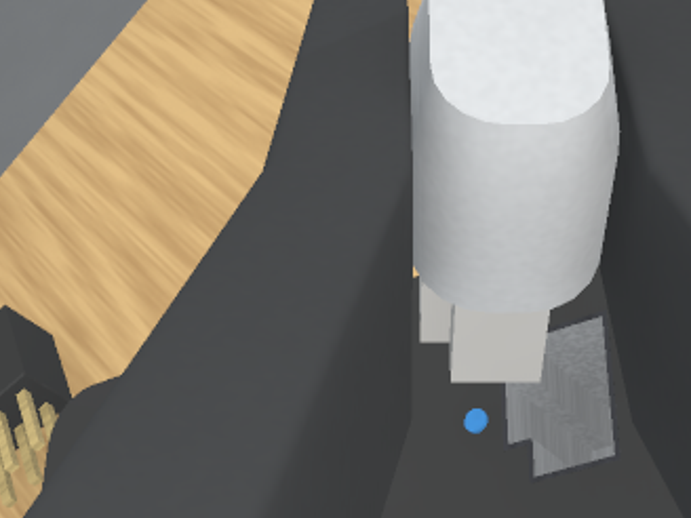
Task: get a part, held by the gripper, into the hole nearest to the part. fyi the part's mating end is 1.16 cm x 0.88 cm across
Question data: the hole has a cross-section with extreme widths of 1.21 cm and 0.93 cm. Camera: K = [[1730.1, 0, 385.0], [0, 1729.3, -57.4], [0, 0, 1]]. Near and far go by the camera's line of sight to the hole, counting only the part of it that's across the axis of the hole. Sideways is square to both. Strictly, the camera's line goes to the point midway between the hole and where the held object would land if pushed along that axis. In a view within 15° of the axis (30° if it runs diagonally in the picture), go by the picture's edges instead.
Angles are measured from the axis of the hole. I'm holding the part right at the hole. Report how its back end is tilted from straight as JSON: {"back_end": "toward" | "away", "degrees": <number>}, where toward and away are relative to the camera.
{"back_end": "toward", "degrees": 23}
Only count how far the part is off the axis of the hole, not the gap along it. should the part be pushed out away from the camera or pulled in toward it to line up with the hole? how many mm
pulled in toward the camera, 0.7 mm
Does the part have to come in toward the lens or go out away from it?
in
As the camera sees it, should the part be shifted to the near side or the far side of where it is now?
the near side
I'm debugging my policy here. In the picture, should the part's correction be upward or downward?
Downward
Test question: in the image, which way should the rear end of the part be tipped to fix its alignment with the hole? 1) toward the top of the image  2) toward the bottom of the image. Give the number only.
2
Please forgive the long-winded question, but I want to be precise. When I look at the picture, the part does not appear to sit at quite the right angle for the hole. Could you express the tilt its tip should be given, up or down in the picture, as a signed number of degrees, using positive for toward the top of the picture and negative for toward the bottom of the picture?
+24°
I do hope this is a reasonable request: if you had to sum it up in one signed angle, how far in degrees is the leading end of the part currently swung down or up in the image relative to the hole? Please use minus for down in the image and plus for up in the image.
-24°
